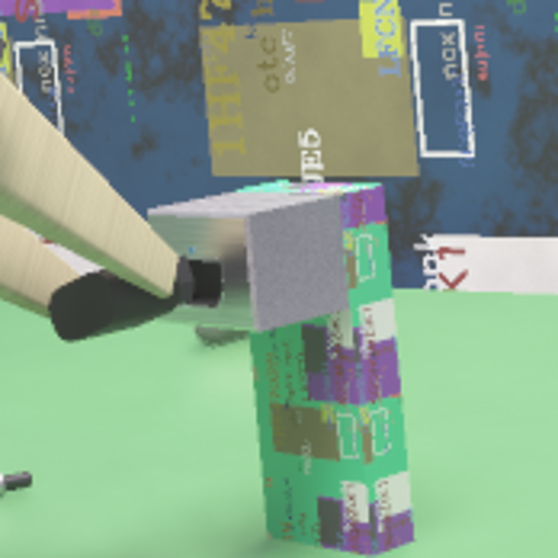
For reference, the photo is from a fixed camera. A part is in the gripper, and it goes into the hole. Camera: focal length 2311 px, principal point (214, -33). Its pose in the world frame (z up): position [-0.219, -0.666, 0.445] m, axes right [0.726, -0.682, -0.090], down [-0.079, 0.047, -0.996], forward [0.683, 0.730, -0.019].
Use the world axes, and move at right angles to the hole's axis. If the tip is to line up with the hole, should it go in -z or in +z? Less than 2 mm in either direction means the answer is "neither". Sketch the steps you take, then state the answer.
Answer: Move down in the image ≈ 0.5 mm, along [0.00, -0.20, -0.98]
Move away from the camera ≈ -1.3 mm, along [0.00, 0.98, -0.20]
z: 0.5 × -0.98 + -1.3 × -0.2 = -0.2 mm
Answer: neither
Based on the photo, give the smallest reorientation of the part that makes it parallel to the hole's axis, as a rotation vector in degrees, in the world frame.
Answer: [0, -1, -3]
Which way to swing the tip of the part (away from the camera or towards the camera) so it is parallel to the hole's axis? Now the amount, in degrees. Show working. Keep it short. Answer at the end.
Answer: If it were straight, the part would be seen about 49° from end-on
It's seen about 47° from end-on
Its back end leans 49 - 47 = 2° towards the camera, so its tip points away from the camera
Answer: towards, 2°
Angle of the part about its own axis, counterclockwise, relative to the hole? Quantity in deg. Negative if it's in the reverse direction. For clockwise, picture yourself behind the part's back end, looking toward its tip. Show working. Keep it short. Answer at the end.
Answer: Across its tip, its midline runs from (161, 266) to (175, 308)
Matched to the hole, that would run from (166, 265) to (170, 309)
So it's rolled about 20° counterclockwise
Answer: 20
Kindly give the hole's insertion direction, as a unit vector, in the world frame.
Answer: [1.00, 0.00, 0.00]
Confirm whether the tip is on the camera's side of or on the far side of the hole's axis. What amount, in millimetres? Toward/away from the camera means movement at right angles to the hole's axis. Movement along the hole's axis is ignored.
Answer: far side, 1.3 mm
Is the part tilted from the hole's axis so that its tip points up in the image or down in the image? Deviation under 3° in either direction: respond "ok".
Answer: ok
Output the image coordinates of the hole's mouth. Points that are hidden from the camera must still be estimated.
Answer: (195, 282)
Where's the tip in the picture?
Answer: (168, 287)
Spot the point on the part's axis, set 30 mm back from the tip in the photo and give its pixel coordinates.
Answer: (93, 304)
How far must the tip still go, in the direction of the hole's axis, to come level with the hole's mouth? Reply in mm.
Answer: 9.3 mm
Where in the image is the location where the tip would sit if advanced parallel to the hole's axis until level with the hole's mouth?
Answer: (192, 282)
